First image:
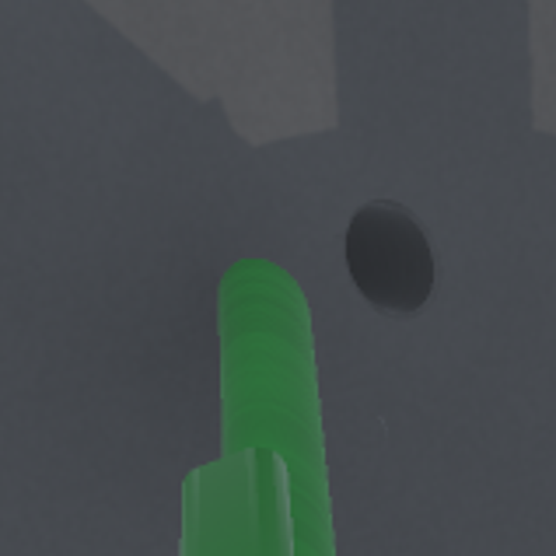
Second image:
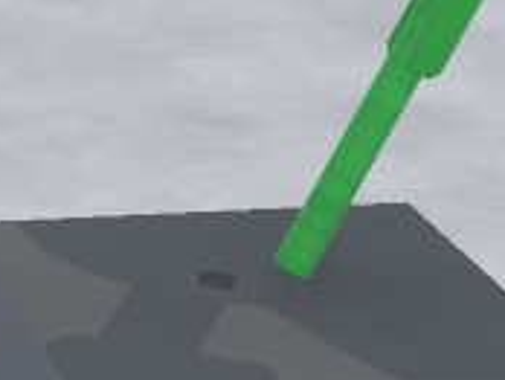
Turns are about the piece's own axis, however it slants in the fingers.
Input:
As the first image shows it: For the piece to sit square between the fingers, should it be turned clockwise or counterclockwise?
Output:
Clockwise
